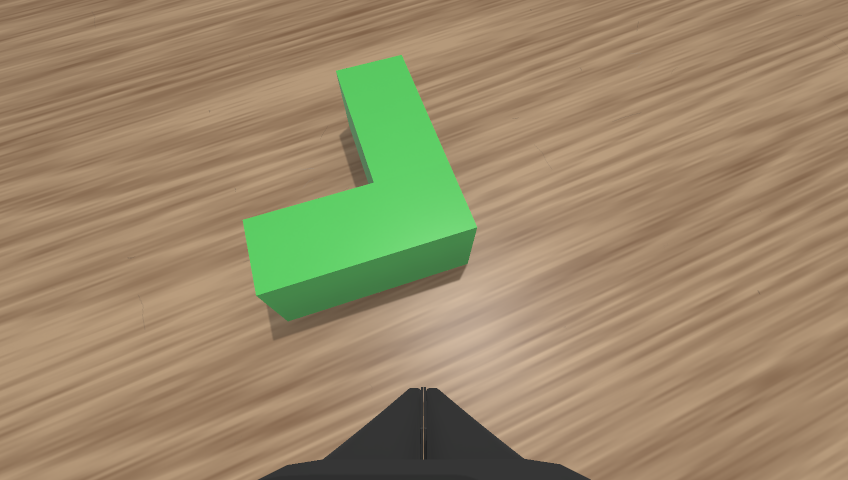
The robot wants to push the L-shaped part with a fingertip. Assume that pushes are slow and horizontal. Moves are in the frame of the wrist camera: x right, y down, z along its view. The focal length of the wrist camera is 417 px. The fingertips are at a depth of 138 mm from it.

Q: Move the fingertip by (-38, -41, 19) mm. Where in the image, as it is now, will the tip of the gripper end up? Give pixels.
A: (323, 274)

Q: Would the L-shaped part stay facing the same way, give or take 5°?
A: No.
